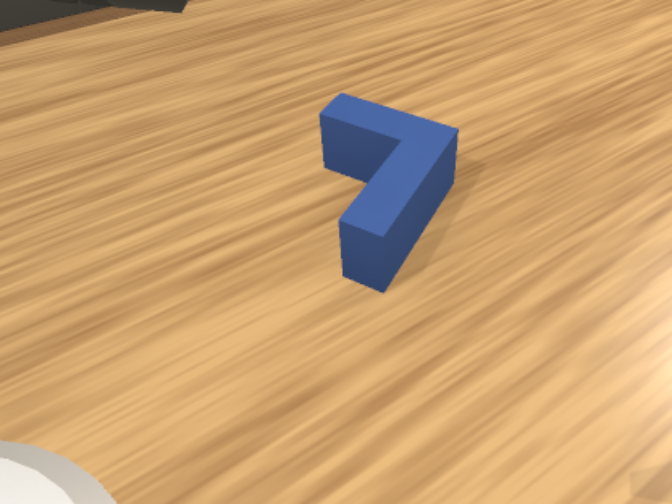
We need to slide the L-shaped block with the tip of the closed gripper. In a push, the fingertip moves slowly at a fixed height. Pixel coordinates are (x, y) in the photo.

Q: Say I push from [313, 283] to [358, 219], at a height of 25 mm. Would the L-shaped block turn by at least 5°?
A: No.
